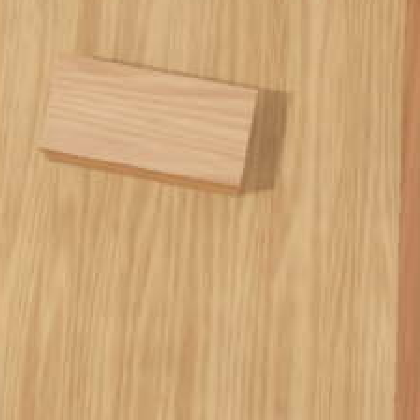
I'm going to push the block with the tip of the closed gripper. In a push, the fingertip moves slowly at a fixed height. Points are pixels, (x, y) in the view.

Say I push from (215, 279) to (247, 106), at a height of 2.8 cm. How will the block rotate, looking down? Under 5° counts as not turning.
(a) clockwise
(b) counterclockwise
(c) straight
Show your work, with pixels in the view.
In the view, it goes mostly up.
The center of mass is at (150, 127).
The push's line passes right of the center of mass.
Pushing up, right of the center of mass, turns it counterclockwise.
Answer: b
